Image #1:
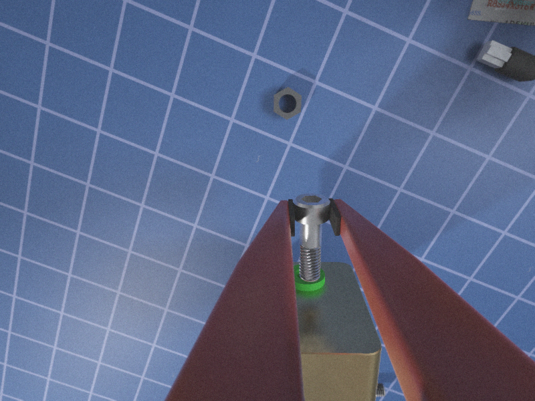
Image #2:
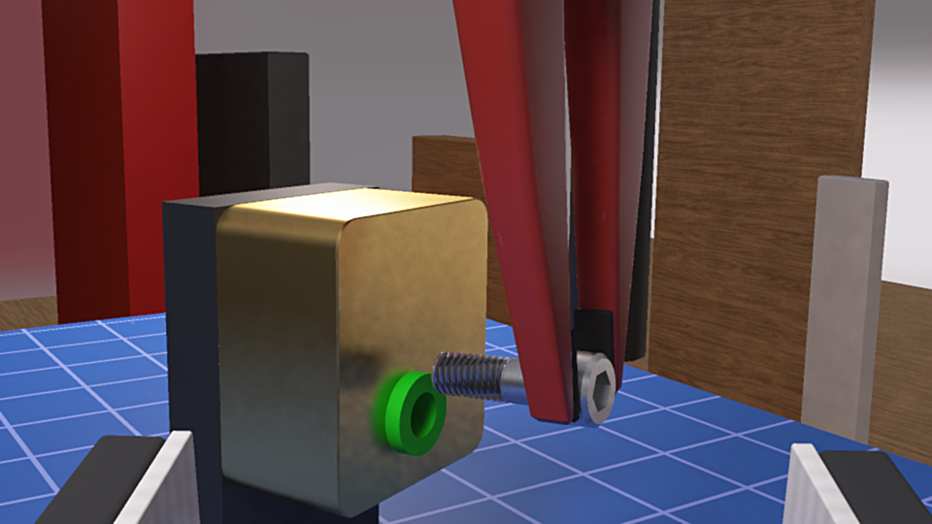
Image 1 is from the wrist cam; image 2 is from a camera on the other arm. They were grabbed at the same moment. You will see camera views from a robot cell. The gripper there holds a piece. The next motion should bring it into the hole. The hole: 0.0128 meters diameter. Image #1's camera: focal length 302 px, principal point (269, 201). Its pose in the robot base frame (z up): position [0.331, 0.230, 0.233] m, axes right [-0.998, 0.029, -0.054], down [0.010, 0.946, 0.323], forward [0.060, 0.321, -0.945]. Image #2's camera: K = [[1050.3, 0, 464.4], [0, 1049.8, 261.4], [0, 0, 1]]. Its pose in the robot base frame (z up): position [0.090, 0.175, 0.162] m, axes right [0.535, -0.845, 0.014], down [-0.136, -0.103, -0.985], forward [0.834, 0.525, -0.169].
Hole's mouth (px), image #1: (306, 273)
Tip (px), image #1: (309, 276)
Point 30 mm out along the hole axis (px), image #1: (306, 228)
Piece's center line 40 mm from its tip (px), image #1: (311, 211)
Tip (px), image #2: (442, 372)
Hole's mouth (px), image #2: (423, 415)
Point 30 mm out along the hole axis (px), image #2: (518, 435)
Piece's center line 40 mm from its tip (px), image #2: (576, 388)
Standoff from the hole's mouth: 7 mm
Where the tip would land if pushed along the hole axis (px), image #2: (421, 368)
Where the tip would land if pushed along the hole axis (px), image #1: (309, 286)

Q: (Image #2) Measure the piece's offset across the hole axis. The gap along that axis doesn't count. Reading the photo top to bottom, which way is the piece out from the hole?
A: Toward the top

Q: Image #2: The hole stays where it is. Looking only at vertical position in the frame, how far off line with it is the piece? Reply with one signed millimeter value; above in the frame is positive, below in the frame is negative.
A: +12 mm

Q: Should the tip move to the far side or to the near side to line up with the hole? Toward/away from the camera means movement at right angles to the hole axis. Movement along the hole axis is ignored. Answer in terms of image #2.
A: Far side

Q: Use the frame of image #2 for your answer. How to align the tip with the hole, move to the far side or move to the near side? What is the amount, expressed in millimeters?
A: Far side, 6 mm

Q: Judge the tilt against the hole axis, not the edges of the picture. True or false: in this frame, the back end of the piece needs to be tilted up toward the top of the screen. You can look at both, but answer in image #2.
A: False

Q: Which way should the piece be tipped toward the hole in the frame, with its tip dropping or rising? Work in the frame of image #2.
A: rising

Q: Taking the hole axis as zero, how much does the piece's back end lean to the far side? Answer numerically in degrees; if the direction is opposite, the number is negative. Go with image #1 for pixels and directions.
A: -4

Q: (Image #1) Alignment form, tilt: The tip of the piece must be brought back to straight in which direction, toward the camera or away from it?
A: The tip must be brought back 4° toward the camera.
